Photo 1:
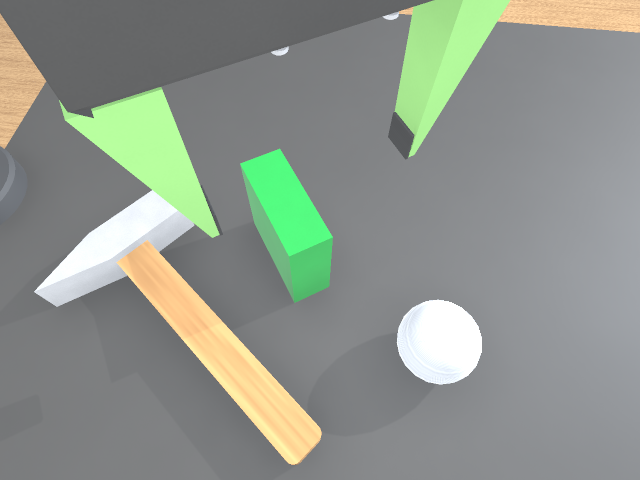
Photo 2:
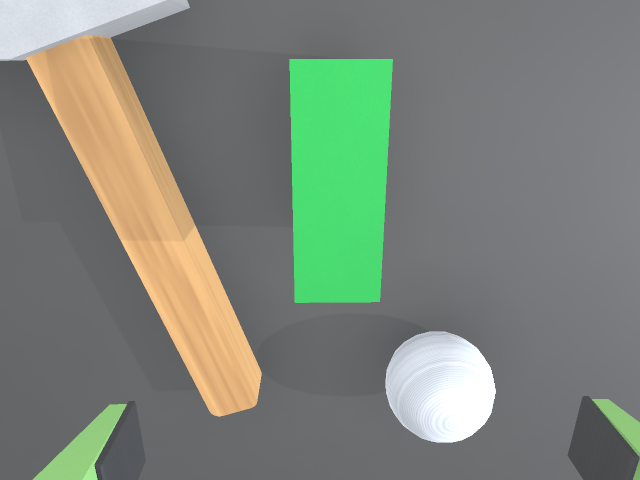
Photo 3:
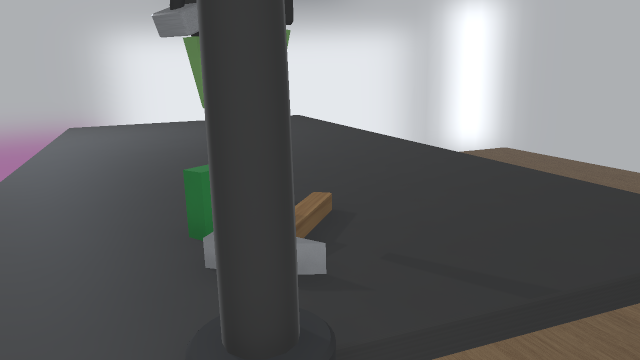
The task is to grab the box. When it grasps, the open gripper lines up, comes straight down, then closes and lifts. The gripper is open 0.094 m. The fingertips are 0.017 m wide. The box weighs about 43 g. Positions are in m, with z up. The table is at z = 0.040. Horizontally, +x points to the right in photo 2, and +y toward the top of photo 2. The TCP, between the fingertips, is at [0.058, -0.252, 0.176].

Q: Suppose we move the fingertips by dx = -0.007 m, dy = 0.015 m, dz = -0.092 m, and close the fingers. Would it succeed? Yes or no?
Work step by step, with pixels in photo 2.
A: Open fingertips: [199, 224] and [440, 222]
Their height above the table: 0.045 m
Way in: clear.
The fingers overlap it by 0.032 m from their tips.
Width at the pads: 0.029 m
Once gripped, the pads press on it head-on.
Weight: about 43 g
Center of mass: [333, 166], 0.021 m horizontally from the middle of where it's gripped
The pads can hold that.
Answer: Yes

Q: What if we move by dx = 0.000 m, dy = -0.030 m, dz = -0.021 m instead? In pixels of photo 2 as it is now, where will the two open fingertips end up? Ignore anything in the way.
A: [182, 458] and [513, 454]
